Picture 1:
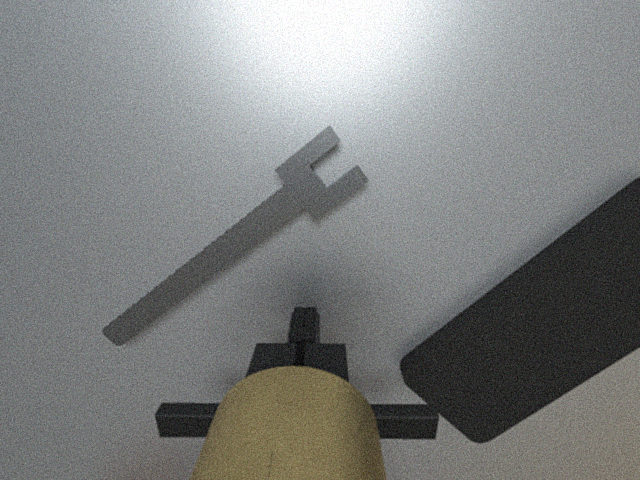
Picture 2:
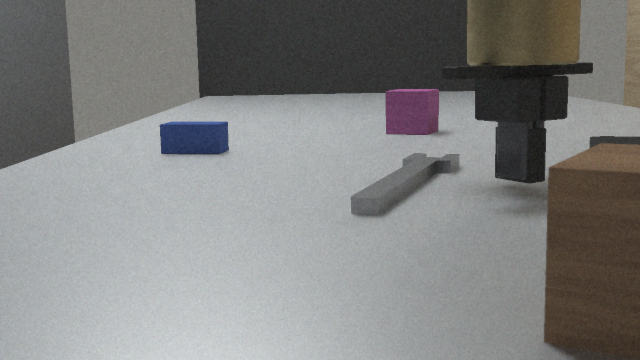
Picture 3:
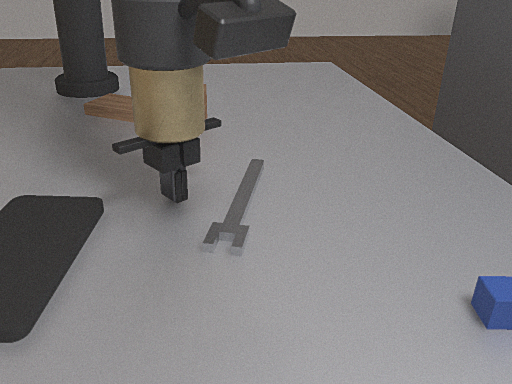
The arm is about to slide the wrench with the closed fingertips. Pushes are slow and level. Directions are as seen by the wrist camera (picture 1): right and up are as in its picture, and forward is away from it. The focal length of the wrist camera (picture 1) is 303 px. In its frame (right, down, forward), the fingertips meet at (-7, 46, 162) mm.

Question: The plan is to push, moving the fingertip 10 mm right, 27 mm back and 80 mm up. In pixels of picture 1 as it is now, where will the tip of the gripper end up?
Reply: (325, 164)

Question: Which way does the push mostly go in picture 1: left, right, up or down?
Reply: up

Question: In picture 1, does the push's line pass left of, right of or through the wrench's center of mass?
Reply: Right of it

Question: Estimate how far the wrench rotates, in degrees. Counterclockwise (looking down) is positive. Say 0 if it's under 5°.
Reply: 19

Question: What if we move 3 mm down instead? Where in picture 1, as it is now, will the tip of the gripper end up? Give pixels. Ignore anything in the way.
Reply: (306, 333)

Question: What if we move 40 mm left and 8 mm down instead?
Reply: (231, 342)
